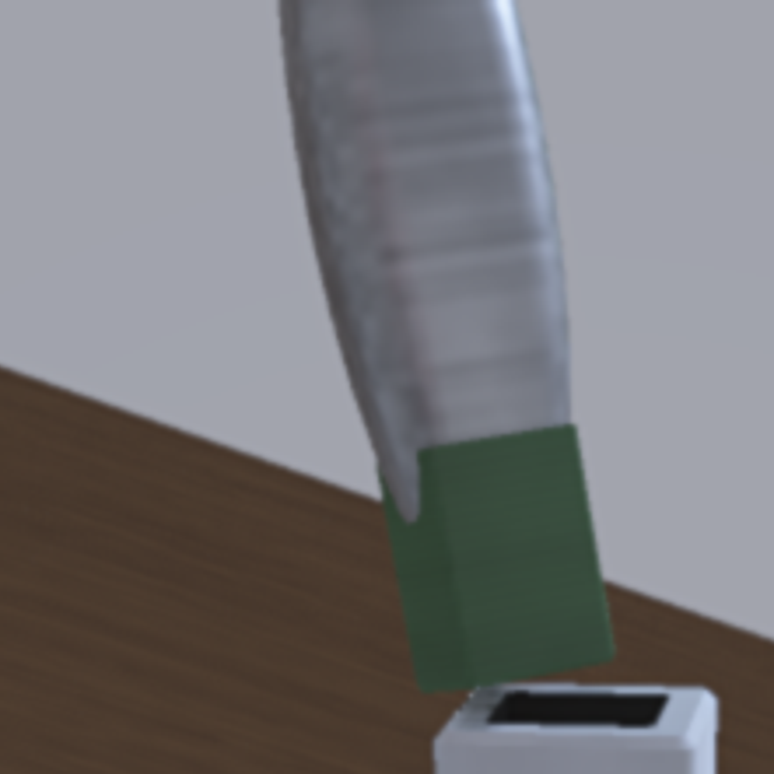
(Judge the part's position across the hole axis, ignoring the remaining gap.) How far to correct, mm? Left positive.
-2.3 mm
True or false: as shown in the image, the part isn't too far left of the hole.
False
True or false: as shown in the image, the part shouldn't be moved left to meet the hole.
True
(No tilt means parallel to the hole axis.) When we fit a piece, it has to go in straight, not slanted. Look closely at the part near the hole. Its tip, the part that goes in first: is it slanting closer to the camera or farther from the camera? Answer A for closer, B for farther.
A
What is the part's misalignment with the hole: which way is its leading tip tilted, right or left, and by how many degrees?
Right, 10 degrees
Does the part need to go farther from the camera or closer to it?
Closer to the camera, by 1.0 mm.
